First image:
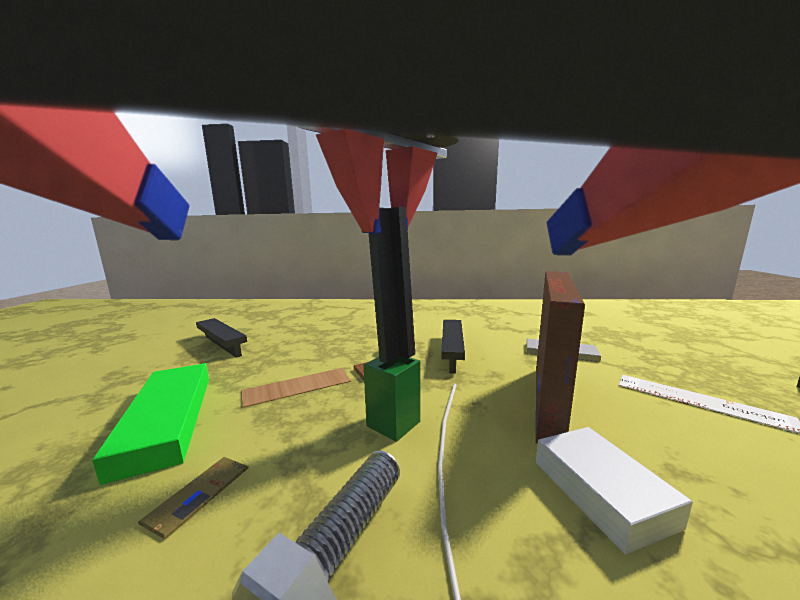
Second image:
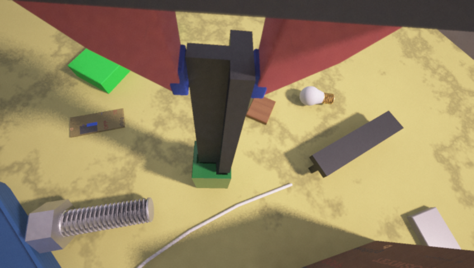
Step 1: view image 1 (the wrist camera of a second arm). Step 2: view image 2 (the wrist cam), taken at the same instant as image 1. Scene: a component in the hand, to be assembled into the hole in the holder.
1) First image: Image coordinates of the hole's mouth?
(392, 362)
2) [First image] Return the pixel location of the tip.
(393, 356)
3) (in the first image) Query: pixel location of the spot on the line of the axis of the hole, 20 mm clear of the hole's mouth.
(391, 335)
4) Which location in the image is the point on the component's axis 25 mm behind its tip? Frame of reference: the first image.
(390, 322)
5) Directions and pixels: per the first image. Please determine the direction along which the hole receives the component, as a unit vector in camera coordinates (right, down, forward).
[0.02, 0.97, 0.25]
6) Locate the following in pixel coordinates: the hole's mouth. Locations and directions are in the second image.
(212, 159)
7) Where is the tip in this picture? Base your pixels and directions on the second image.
(214, 157)
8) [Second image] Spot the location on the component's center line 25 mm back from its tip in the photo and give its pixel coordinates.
(215, 144)
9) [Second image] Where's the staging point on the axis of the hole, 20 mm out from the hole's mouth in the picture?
(212, 151)
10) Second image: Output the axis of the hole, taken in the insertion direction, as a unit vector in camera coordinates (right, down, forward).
[-0.09, 0.37, 0.92]
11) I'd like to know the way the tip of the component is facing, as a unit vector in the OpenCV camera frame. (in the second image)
[-0.10, 0.44, 0.89]
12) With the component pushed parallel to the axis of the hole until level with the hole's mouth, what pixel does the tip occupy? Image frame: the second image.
(214, 159)
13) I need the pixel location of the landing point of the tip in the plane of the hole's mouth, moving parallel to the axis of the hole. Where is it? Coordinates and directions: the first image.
(393, 361)
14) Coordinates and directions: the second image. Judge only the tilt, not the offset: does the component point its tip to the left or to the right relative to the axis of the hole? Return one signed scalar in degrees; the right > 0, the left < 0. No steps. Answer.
-1.1
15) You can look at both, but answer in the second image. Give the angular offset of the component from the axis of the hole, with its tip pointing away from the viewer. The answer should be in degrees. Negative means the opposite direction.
-4.5
